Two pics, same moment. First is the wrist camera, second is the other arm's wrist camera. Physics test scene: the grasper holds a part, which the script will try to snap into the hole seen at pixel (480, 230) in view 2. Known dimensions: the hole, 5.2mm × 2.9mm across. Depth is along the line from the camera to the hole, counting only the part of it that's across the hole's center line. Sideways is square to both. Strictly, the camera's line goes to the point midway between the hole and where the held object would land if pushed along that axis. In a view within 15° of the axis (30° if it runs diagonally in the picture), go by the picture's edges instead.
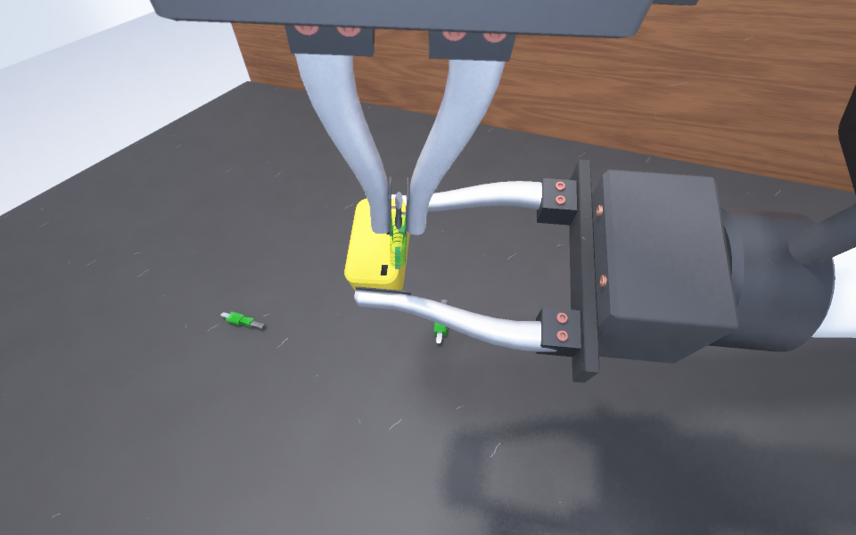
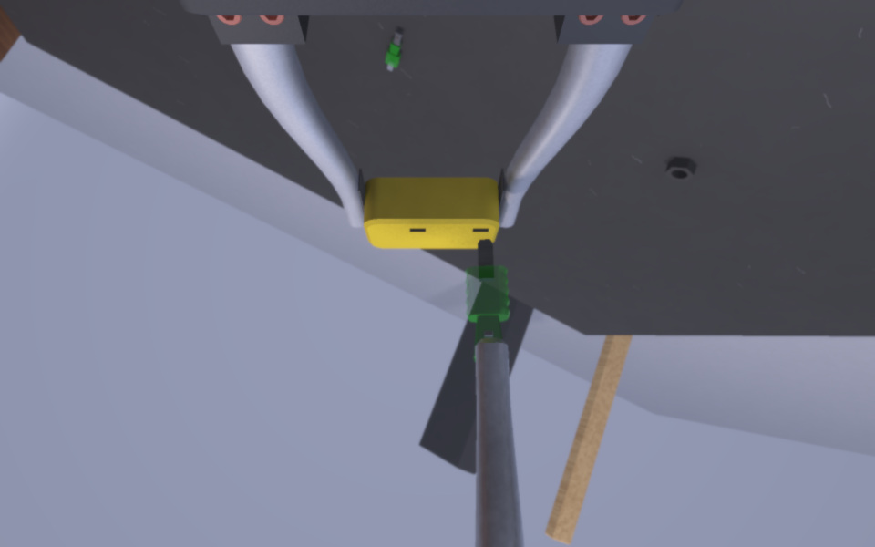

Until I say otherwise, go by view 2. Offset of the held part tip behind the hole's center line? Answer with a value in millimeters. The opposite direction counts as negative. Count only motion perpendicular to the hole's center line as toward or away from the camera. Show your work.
View 2: tip at [485, 240], hole at [480, 230]
View 1: tip at [397, 265], hole at [384, 270]
Let g be the gap along the axis, d the offset away from view 2's camera, and s the offset to the right in view 2
s ≈ 1.3 mm
In view 2 it looks 3.2 mm out along the axis: 0.93 g + 0.38 d = 3.2
In view 1 it looks 6.1 mm across the axis (right is positive): -0.91 d - 0.41 s = 6.1
Solving: g = 6.4 mm, d = -7.3 mm
So: -7.3
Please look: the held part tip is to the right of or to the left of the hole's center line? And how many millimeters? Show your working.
Tip at [485, 240], hole at [480, 230]
Gap along the axis ≈ 6.4 mm
Pushed straight in, it lands at [484, 221]
Its miss has a component of 4.1 px to the right
Scale that way ≈ 3.14 px/mm
Offset = 4.1 / 3.14 = 1.3 mm
So: right, 1.3 mm
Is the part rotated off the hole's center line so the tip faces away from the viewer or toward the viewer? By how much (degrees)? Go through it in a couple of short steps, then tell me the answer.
Tip at [485, 240]
30 mm back along its center line: [488, 331]
If it were straight, that would be at [488, 336]
The difference has a component of 3.4 px toward the viewer
At about 0.64 px/mm, that's 3.4 / 0.64 = 5.3 mm
Its tail end leans asin(5.3 / 30) = 10° that way, so its tip points away from the viewer
So: away, 10°
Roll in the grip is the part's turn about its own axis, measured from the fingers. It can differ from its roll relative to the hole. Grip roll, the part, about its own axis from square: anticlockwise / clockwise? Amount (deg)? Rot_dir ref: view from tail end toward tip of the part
0°
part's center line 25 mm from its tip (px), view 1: [398, 238]
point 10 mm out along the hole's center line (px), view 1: [379, 260]
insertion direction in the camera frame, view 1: [0.13, 0.42, 0.90]
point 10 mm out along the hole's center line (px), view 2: [481, 259]
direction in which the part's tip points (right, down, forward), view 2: [0.02, -0.89, 0.46]
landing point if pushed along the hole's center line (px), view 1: [400, 271]
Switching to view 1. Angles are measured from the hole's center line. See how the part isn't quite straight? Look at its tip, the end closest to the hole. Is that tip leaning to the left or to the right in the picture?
Left
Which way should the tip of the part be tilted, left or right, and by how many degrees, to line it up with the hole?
Right, 9 degrees
